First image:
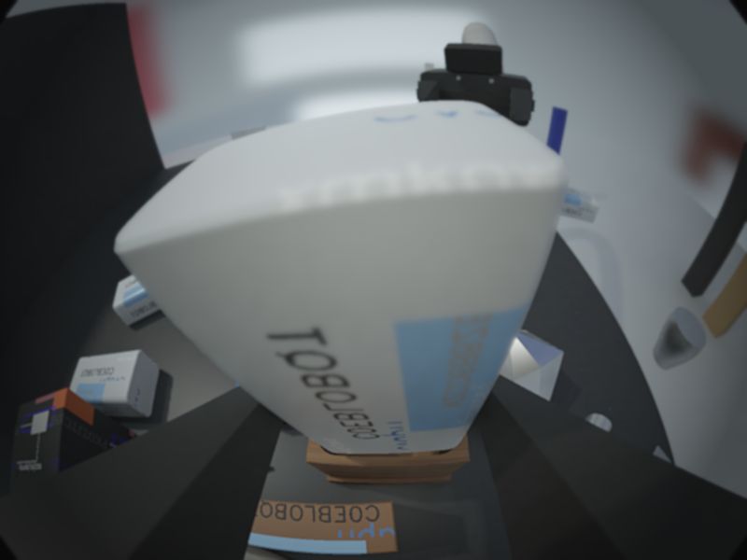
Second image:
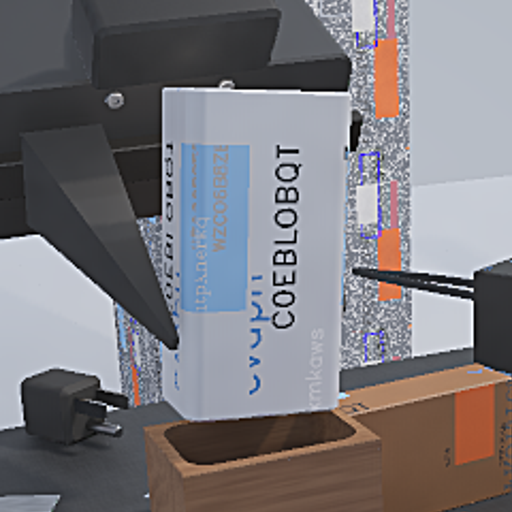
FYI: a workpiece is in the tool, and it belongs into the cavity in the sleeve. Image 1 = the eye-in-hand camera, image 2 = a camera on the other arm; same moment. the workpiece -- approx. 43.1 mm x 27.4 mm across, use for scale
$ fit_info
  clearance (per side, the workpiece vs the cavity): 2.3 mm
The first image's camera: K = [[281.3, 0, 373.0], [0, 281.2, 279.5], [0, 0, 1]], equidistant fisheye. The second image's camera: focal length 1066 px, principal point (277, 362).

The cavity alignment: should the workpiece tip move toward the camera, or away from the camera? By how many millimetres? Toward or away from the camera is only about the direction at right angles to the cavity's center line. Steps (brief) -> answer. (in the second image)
The second image: bottom at (249, 402), cavity at (258, 431)
The first image: bottom at (391, 412), cavity at (387, 413)
Let g be the gap along the axis, d the offset away from the second image's camera, and s the offset to the right in the second image
s ≈ -2.0 mm
In the second image it looks 8.0 mm out along the axis: 0.93 g + 0.36 d = 8.0
In the first image it looks 0.1 mm out along the axis: 0.33 g - 0.88 d + 0.34 s = 0.1
Solving: g = 7.8 mm, d = 2.0 mm
Answer: Toward, 2.0 mm

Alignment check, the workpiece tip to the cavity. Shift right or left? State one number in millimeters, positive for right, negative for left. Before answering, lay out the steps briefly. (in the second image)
Bottom at (249, 402), cavity at (258, 431)
Gap along the axis ≈ 7.8 mm
Pushed straight in, it lands at (251, 429)
Its miss has a component of 7.5 px left
Scale that way ≈ 3.71 px/mm
Offset = 7.5 / 3.71 = 2.0 mm
Answer: 2.0

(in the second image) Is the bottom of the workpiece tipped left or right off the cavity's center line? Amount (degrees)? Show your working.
Bottom at (249, 402)
50 mm back along its center line: (253, 215)
If it were straight, that would be at (238, 217)
The difference has a component of 15.2 px right
At about 3.91 px/mm, that's 15.2 / 3.91 = 3.9 mm
Its top leans asin(3.9 / 50) = 4° that way, so its bottom points left
Answer: Left, 4°

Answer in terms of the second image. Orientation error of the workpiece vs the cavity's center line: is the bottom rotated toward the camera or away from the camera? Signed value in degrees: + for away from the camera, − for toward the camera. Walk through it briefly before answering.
If it were straight, the workpiece would be seen about 71° from end-on
It's seen about 74° from end-on
Its top leans 74 - 71 = 3° away from the camera, so its bottom points toward the camera
Answer: -3
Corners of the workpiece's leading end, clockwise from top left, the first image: (331, 379), (451, 371), (460, 446), (325, 450)
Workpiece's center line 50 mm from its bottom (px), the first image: (363, 323)
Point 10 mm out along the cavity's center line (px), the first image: (387, 403)
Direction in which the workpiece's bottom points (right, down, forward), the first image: [0.15, 0.70, 0.70]
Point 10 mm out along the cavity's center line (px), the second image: (256, 396)
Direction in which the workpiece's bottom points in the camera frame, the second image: [-0.03, 0.97, 0.24]
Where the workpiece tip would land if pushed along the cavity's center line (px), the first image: (391, 419)
